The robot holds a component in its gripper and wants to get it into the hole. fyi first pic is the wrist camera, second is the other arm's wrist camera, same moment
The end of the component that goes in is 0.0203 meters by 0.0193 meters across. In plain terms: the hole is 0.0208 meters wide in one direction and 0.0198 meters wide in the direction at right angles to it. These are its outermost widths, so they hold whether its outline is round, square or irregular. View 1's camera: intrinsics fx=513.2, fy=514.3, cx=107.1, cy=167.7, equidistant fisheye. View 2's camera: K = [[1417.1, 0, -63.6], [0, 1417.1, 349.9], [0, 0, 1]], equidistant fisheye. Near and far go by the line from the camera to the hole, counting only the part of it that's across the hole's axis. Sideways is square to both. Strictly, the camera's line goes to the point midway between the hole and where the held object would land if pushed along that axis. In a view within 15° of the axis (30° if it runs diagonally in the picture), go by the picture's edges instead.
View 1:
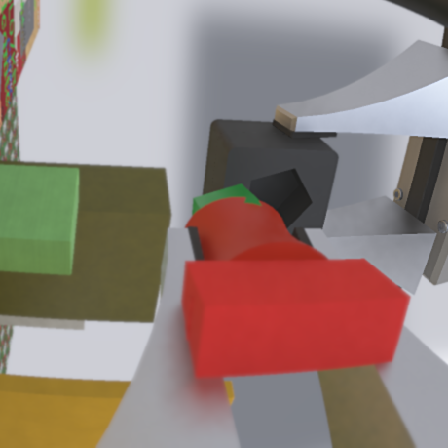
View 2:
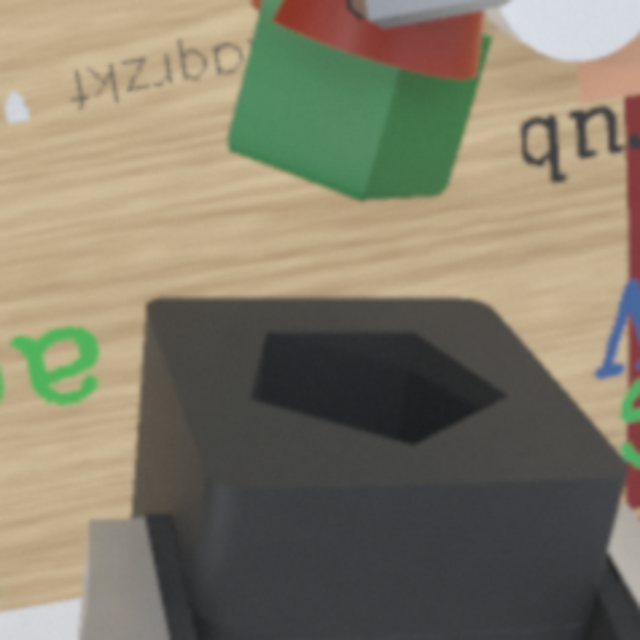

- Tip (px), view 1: (223, 221)
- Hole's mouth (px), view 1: (277, 202)
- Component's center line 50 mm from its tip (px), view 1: (293, 316)
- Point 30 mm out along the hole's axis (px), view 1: (315, 260)
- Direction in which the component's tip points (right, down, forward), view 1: [-0.02, -0.22, 0.98]
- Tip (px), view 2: (327, 162)
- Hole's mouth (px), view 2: (371, 378)
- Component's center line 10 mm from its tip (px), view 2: (357, 52)
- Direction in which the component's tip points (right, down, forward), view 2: [-0.18, 0.89, 0.41]
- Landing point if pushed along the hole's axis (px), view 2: (314, 288)
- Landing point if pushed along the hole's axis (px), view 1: (214, 200)
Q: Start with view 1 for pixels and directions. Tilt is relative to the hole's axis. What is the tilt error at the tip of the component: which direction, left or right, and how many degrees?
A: Left, 6.3°
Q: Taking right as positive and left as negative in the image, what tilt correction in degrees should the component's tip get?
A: 6.3°
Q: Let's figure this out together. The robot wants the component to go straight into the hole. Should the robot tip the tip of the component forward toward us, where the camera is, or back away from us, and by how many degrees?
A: Forward toward us, 8.7 degrees.
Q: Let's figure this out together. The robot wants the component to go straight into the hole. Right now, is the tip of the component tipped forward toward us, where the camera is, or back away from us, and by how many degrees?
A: Back away from us, 8.7 degrees.
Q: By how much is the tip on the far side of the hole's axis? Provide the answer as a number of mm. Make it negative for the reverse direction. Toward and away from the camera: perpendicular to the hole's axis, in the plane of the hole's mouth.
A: -10.5
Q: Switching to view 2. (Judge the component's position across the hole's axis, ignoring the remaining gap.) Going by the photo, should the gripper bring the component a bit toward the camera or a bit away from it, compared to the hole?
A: A bit toward the camera, 17.5 mm.
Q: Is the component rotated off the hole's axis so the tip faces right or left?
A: Left
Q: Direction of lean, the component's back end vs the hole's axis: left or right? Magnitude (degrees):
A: Right, 10.2°
